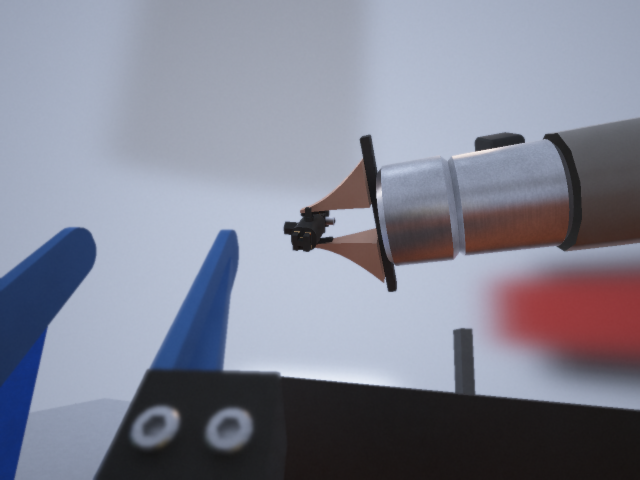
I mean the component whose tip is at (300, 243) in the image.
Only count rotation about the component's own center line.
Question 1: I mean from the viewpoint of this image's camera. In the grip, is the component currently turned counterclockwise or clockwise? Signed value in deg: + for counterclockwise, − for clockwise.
-13.5
